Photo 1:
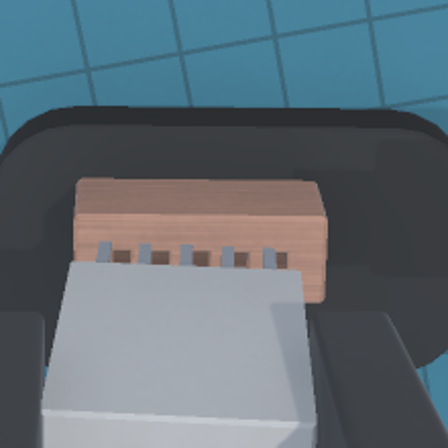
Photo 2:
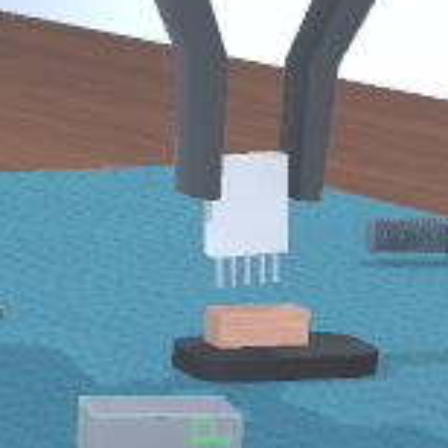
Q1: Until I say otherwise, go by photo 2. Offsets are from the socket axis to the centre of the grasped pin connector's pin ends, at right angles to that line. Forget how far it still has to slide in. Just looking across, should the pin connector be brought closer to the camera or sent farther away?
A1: closer
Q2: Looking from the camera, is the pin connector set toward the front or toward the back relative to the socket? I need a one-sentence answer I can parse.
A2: It is set toward the back.
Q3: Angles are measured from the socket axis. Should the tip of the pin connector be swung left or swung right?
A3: It should be swung left.
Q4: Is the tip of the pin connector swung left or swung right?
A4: It's swung right.
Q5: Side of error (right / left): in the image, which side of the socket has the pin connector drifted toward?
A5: Left
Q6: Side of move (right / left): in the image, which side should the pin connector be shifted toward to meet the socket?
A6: Right
